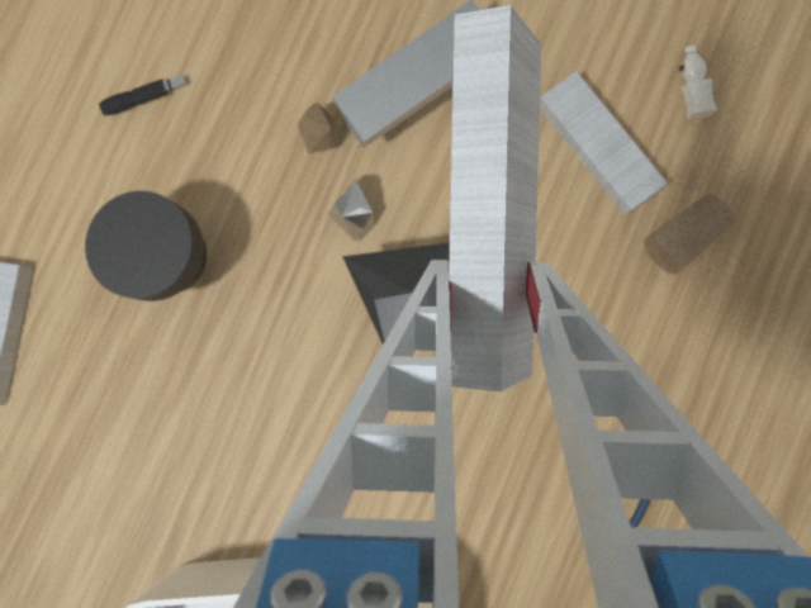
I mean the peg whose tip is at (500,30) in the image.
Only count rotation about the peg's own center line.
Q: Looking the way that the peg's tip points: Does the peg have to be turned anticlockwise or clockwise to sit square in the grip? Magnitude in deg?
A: Clockwise, 24 degrees

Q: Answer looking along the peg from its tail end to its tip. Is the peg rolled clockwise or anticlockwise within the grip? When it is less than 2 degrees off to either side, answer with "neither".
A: Anticlockwise

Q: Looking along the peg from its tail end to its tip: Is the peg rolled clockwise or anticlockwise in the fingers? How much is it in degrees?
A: Anticlockwise, 24 degrees
